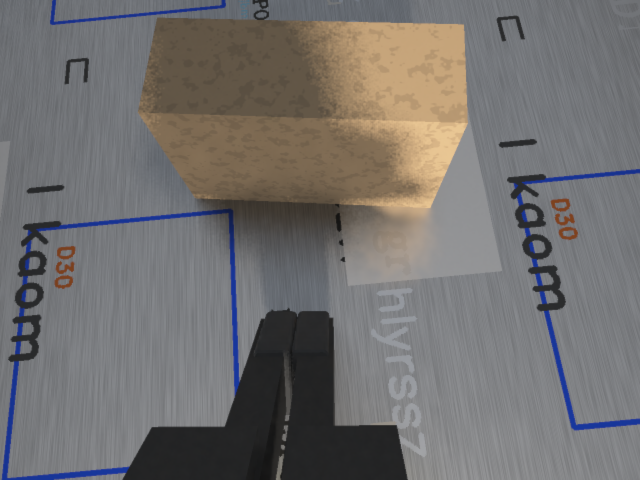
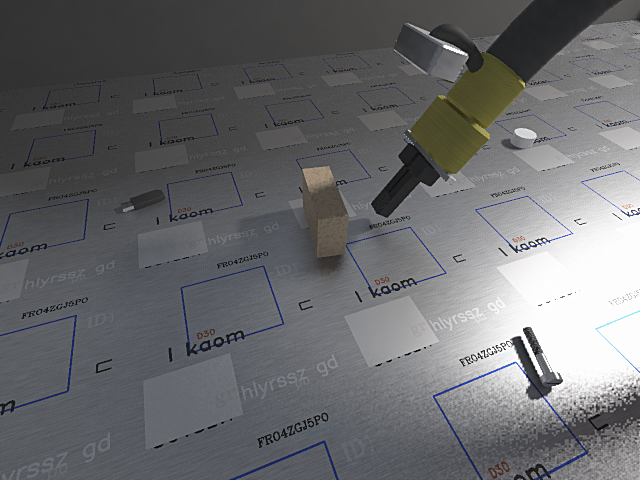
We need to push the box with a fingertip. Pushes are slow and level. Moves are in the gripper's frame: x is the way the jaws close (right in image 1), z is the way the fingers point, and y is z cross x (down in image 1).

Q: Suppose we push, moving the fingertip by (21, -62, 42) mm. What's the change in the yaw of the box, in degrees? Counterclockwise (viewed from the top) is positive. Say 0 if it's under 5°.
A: 37

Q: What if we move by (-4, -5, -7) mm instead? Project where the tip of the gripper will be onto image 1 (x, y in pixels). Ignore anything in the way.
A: (279, 334)
